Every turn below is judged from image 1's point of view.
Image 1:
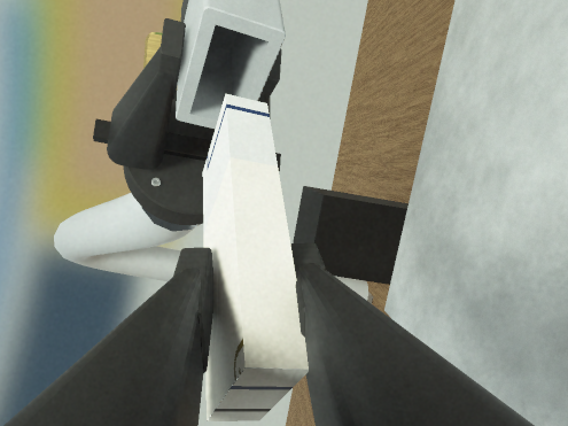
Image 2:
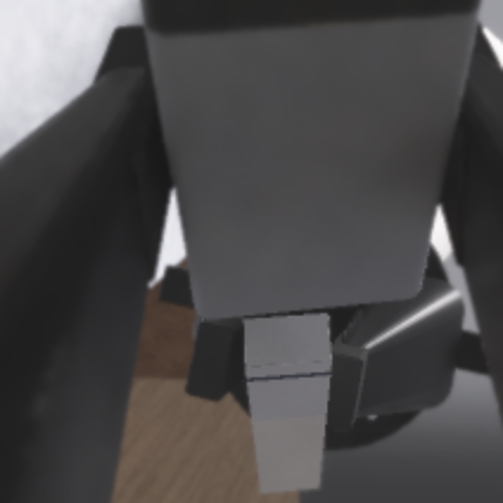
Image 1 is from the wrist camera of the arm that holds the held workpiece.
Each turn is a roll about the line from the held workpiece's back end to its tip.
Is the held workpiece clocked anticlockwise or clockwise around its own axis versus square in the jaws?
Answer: clockwise
